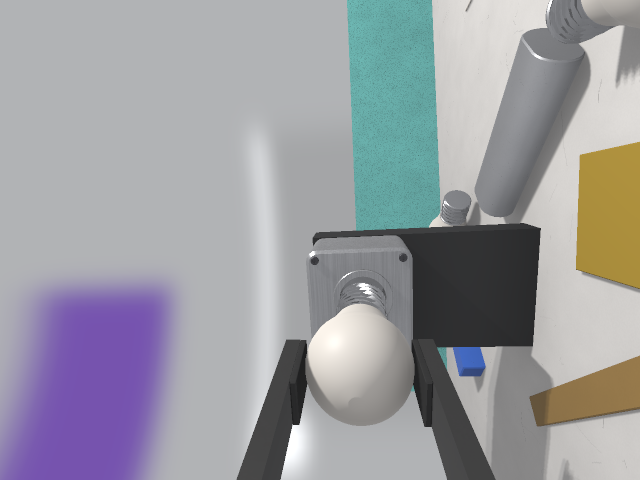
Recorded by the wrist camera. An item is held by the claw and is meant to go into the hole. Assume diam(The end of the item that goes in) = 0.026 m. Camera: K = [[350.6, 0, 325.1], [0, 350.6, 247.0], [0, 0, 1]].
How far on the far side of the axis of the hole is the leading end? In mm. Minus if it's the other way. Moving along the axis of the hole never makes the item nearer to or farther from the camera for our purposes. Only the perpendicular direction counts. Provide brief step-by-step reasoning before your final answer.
Leading end at (362, 303), hole at (363, 299)
Gap along the axis ≈ 15.1 mm
Pushed straight in, it lands at (361, 293)
Its miss has a component of 5.3 px to the near side
Scale that way ≈ 1.64 px/mm
Offset = 5.3 / 1.64 = 3.2 mm
Answer: -3.2
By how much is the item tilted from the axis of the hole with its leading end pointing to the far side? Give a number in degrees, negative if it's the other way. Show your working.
Leading end at (362, 303)
50 mm back along its center line: (359, 360)
If it were straight, that would be at (363, 349)
The difference has a component of 11.4 px to the far side
At about 2.3 px/mm, that's 11.4 / 2.3 = 5.0 mm
Its tail end leans asin(5.0 / 50) = 6° that way, so its leading end points to the near side
Answer: -6
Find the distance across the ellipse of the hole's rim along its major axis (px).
47
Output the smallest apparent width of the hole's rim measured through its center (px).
44
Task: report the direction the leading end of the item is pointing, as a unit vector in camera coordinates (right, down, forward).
[0.12, -0.31, 0.94]
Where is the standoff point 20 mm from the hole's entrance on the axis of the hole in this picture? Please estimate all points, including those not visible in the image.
(363, 312)
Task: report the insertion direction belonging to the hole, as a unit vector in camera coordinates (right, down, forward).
[0.09, -0.21, 0.97]
